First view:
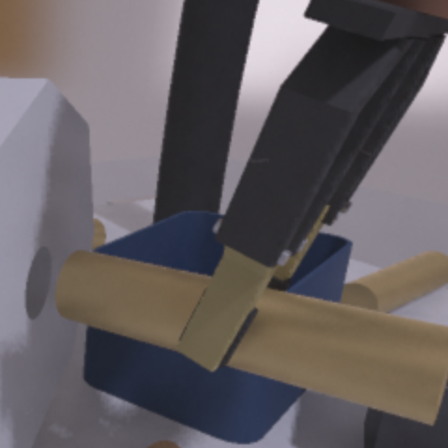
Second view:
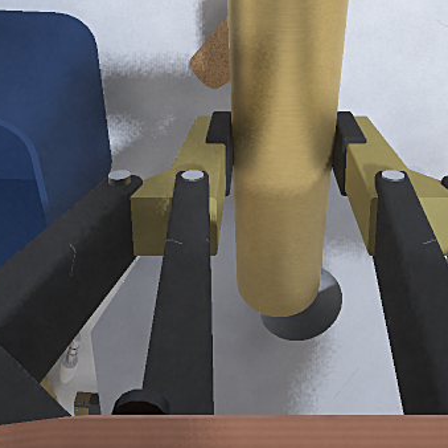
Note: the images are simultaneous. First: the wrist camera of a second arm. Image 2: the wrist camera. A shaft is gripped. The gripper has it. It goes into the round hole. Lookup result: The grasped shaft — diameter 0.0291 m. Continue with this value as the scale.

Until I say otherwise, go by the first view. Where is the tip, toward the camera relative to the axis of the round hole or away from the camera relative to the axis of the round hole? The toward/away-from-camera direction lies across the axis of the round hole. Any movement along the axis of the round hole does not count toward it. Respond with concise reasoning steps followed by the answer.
The first view: tip at [74, 284], round hole at [38, 283]
The second view: tip at [278, 278], round hole at [299, 300]
Let g be the gap along the axis, d the offset away from the first view's camera, and s the offset downward in the first view
s ≈ -2.0 mm
In the first view it looks 14.3 mm out along the axis: 0.95 g + 0.31 d = 14.3
In the second view it looks -5.0 mm across the axis (right is positive): -0.84 d + 0.55 s = -5.0
Solving: g = 13.5 mm, d = 4.6 mm
=> Away
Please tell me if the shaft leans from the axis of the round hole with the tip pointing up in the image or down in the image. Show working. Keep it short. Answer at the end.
Tip at [74, 284]
50 mm back along its center line: [196, 314]
If it were straight, that would be at [204, 307]
The difference has a component of 9.0 px down in the image
At about 2.72 px/mm, that's 9.0 / 2.72 = 3.3 mm
Its back end leans asin(3.3 / 50) = 4° that way, so its tip points up in the image
=> Up
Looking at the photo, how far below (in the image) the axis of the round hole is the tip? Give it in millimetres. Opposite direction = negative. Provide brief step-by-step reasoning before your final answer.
Tip at [74, 284], round hole at [38, 283]
Gap along the axis ≈ 13.6 mm
Pushed straight in, it lands at [43, 279]
Its miss has a component of 4.8 px up in the image
Scale that way ≈ 2.4 px/mm
Offset = 4.8 / 2.4 = 2.0 mm
=> -2.0
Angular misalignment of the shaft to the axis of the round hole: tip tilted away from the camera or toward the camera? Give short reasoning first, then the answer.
If it were straight, the shaft would be seen about 75° from end-on
It's seen about 62° from end-on
Its back end leans 75 - 62 = 13° toward the camera, so its tip points away from the camera
=> Away
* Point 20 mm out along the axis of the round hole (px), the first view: [86, 291]
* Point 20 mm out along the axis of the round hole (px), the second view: [288, 264]
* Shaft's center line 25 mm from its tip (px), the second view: [279, 230]
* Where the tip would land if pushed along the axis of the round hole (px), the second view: [286, 302]
